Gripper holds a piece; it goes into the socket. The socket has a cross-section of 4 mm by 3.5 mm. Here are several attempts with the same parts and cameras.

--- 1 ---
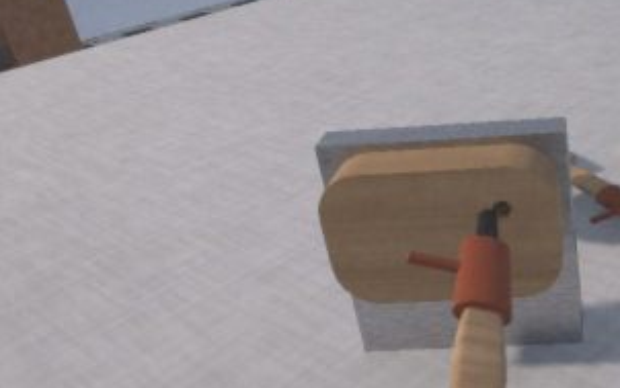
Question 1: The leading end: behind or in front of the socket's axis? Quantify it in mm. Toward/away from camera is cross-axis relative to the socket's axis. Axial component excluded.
In front, 1 mm

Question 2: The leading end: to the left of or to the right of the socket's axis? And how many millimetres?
Left, 2 mm

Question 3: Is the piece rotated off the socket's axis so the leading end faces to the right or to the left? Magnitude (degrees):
Left, 6°

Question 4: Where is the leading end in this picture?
(488, 215)

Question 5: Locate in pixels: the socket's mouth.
(502, 209)

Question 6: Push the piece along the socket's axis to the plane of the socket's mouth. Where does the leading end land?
(491, 200)

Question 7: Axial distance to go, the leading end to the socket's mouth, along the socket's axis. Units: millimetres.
6 mm

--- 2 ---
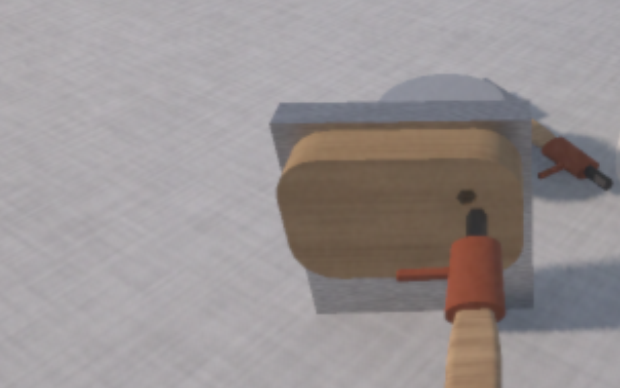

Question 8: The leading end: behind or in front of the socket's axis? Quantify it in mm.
In front, 2 mm

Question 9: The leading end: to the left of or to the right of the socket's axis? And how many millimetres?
Right, 2 mm

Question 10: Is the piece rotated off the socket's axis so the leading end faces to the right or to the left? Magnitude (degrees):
Left, 2°

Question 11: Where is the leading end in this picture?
(477, 215)

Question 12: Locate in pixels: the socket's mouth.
(467, 197)

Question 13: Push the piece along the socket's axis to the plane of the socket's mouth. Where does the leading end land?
(478, 190)

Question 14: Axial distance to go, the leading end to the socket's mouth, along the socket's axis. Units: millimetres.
7 mm

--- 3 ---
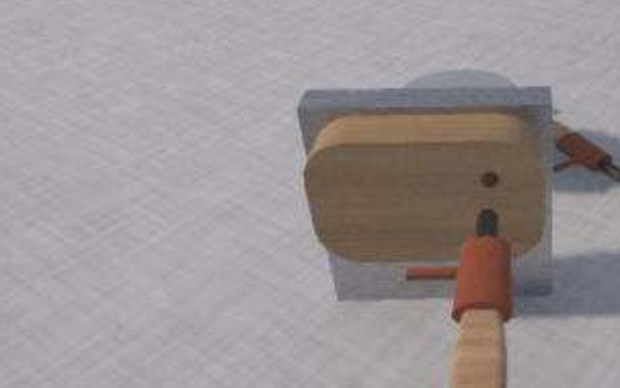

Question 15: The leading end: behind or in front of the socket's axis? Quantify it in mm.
0 mm

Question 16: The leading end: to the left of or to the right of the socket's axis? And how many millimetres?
0 mm

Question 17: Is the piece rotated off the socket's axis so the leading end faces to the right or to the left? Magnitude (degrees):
0°

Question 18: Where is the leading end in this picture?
(487, 215)

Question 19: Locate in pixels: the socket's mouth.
(490, 180)

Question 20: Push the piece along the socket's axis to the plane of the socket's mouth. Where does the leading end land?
(490, 180)

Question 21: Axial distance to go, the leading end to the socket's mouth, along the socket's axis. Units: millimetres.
11 mm

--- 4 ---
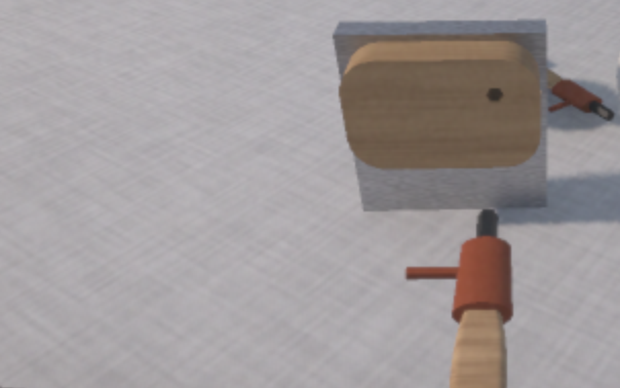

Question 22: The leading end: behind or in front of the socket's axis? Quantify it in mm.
0 mm

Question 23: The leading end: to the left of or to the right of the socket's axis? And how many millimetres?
0 mm

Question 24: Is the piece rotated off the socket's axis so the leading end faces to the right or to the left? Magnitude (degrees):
0°

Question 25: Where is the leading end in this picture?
(487, 215)

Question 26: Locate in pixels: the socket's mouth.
(494, 95)

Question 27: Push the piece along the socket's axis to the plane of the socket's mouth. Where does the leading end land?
(494, 95)

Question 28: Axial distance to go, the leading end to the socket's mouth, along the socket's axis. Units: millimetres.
44 mm

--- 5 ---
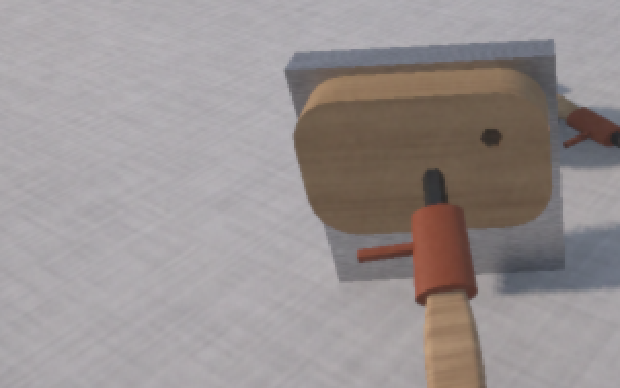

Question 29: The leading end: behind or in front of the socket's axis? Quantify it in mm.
Behind, 3 mm

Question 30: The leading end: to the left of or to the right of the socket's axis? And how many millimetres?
Left, 9 mm

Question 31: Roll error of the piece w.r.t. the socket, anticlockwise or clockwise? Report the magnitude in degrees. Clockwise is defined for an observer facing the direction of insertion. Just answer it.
Clockwise, 2°

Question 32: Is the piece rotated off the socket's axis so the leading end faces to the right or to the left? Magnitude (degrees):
Left, 11°

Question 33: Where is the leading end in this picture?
(433, 175)

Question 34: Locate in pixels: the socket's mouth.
(491, 137)

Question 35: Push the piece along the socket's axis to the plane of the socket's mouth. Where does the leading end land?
(438, 147)

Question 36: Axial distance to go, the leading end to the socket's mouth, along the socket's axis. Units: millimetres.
9 mm
